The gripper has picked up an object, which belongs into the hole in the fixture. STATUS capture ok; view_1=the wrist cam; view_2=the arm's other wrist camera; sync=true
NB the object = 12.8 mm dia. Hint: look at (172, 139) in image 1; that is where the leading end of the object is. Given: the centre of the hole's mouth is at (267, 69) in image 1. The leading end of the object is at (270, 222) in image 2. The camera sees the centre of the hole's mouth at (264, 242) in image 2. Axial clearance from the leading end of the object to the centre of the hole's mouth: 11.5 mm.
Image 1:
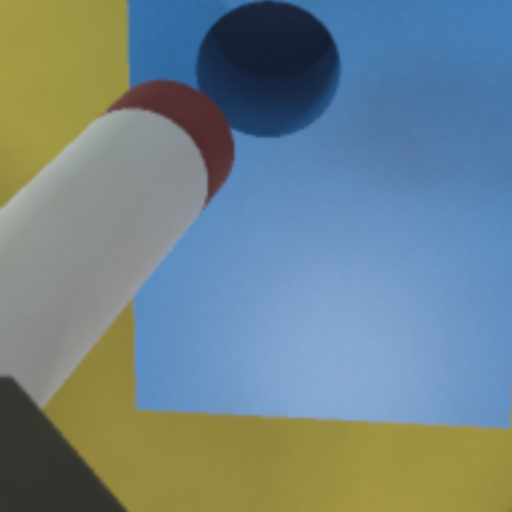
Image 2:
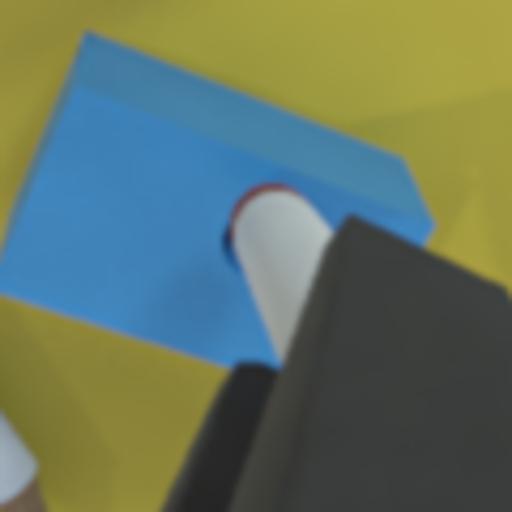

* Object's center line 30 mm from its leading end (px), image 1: (49, 272)
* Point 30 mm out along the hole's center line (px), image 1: (256, 161)
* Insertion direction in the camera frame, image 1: [0.24, -0.31, 0.92]
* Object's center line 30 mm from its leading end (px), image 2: (296, 267)
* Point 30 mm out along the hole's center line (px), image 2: (281, 337)
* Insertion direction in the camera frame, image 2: [-0.15, -0.41, 0.90]
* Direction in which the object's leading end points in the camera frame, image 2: [-0.18, -0.16, 0.97]
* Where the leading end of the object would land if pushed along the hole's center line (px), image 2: (264, 191)
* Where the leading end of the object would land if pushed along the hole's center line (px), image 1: (181, 106)
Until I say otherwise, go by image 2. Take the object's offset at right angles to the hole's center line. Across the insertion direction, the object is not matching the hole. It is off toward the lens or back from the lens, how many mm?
Toward the lens, 9.2 mm.
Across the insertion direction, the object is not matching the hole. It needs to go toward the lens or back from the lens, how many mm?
Back from the lens, 9.2 mm.
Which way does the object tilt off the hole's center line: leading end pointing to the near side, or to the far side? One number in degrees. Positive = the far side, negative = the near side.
+14
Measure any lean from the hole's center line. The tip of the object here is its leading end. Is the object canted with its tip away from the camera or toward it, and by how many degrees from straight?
Tip away from the camera, 14°
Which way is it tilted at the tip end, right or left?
left
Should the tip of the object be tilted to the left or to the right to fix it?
The tip should be tilted to the right.
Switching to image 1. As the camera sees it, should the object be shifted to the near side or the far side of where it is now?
the near side
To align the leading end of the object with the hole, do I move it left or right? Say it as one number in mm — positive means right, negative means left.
+7.5
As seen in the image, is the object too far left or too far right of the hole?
Too far left
